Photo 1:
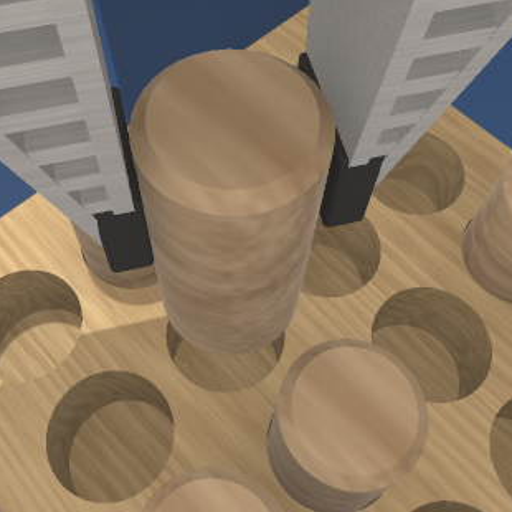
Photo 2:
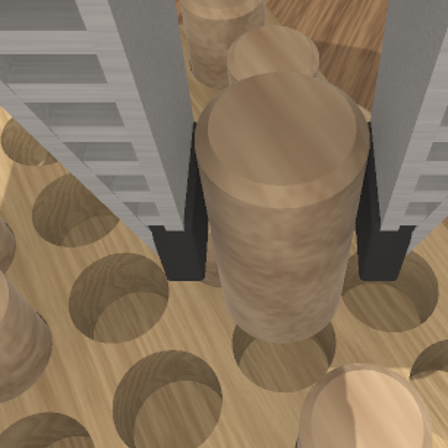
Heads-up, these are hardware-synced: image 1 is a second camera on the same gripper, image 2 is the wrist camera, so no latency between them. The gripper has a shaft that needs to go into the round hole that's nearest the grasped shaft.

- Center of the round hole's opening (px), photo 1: [225, 332]
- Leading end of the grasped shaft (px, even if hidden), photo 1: [230, 292]
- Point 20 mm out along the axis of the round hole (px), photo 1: [225, 294]
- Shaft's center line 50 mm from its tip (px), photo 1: [232, 117]
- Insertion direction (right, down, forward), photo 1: [0.00, 0.52, 0.86]
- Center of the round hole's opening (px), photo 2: [284, 341]
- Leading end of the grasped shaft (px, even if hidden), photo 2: [282, 291]
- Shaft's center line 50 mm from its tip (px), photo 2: [282, 127]
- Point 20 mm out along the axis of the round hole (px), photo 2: [284, 305]
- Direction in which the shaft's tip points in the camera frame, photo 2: [0.00, 0.52, 0.86]
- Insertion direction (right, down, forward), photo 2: [0.00, 0.52, 0.86]
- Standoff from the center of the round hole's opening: 23.8 mm
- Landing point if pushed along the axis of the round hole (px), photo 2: [282, 335]
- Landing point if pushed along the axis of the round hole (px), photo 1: [229, 338]

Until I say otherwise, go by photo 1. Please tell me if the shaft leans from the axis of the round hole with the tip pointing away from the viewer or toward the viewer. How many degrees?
0°
